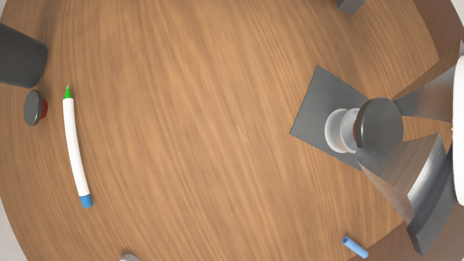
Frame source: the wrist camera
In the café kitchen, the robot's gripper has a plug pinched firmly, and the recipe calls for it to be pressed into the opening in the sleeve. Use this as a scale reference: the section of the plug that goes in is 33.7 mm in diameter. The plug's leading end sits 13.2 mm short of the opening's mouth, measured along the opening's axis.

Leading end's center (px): (365,130)
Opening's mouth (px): (357,130)
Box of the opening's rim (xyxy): [342, 110, 371, 150]
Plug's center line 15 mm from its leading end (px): (377,130)
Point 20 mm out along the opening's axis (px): (372,130)
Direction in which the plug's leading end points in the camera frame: [0.00, 0.00, 1.00]
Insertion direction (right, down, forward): [0.00, 0.00, 1.00]
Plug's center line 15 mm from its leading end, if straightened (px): (377,130)
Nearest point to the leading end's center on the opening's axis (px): (367,130)
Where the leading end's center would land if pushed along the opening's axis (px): (355,130)
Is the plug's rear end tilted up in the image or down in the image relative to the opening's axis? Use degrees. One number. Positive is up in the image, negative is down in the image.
0
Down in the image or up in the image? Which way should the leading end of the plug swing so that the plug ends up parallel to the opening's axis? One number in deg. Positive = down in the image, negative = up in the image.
0
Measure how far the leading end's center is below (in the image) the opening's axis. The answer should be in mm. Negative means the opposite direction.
-0.1
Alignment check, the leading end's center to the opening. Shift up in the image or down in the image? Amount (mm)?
0.1 mm down
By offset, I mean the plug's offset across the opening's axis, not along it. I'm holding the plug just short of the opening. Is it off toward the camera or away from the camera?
It's off toward the camera.
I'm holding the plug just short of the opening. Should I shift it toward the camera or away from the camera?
I should shift it away from the camera.
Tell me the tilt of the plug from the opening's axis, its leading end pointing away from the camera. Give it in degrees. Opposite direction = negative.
0
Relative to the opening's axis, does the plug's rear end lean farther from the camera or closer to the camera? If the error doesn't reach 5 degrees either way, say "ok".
ok
